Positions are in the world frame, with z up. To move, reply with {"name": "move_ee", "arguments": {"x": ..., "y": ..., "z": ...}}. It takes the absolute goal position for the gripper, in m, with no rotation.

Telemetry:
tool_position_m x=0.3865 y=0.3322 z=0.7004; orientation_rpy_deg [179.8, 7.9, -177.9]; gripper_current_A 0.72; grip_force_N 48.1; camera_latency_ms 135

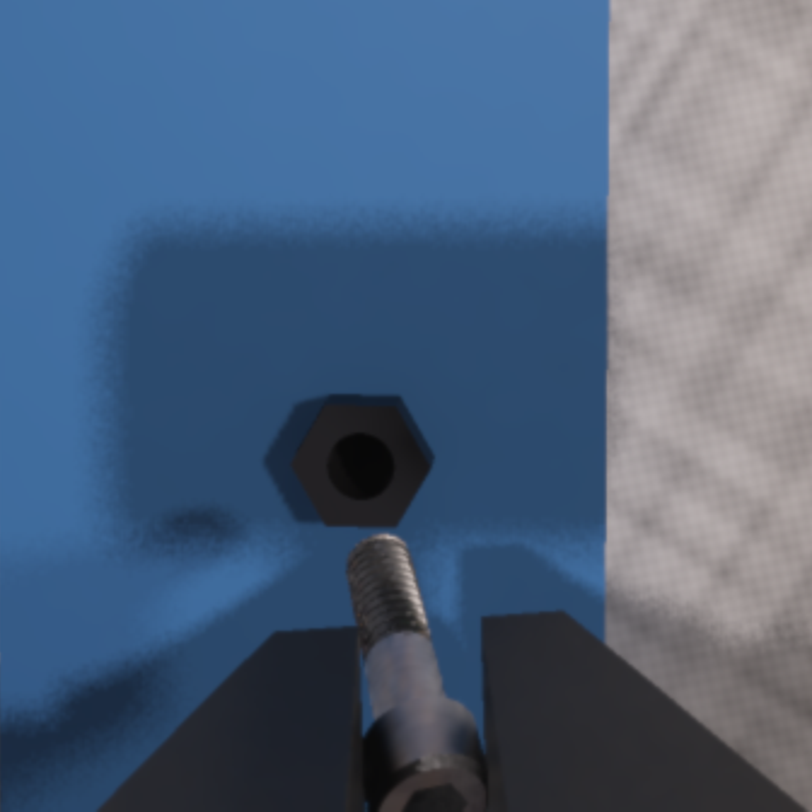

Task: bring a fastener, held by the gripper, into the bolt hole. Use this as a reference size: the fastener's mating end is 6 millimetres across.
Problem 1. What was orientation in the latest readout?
[179.8, 7.9, -177.9]
